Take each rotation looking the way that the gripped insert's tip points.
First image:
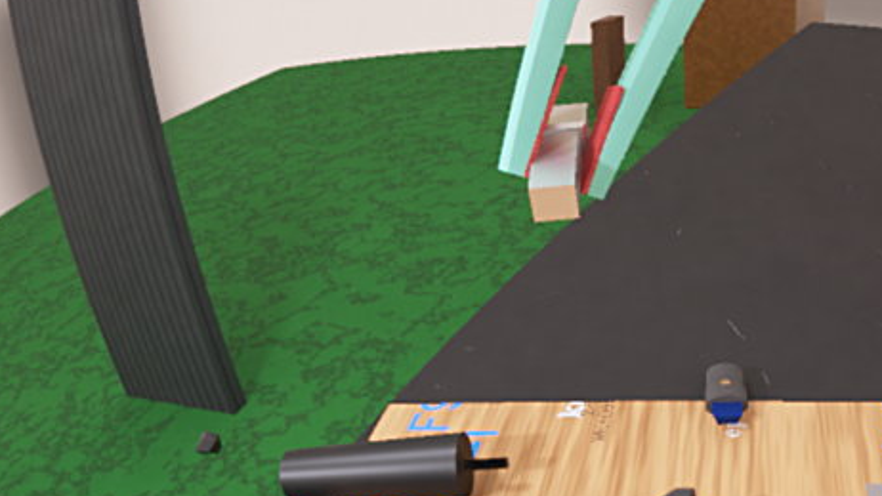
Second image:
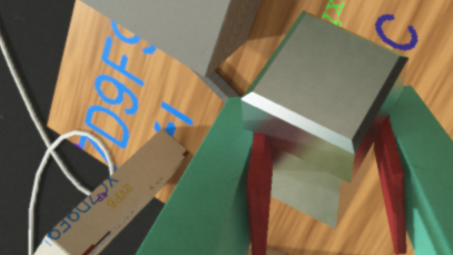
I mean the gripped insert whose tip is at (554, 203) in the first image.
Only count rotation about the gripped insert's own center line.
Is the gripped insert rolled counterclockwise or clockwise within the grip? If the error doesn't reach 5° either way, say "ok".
Clockwise
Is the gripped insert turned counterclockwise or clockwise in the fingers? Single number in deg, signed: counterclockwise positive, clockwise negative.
-31
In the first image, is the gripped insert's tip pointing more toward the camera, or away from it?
Toward
